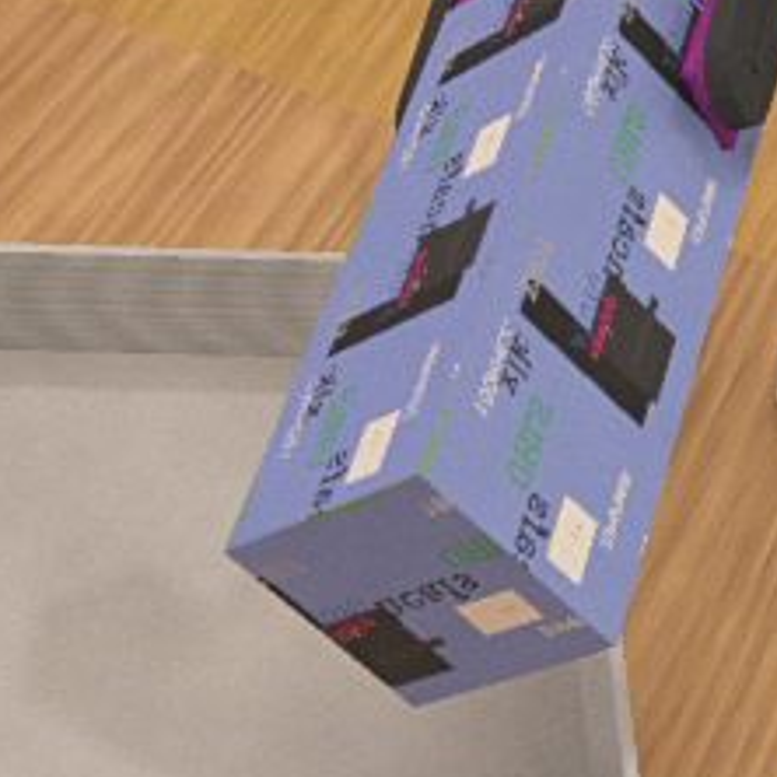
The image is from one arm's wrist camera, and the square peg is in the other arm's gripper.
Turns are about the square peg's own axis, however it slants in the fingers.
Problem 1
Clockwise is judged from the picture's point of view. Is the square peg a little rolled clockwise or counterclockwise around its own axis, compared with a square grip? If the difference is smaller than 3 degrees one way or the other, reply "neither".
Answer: counterclockwise
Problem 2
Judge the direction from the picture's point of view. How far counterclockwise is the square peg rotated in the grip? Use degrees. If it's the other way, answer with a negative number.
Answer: 17
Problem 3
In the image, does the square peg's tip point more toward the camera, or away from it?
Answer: toward
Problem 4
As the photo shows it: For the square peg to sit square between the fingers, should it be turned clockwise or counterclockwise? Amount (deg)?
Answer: 17 degrees clockwise
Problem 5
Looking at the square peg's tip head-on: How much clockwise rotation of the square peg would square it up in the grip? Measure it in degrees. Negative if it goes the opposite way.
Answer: 17
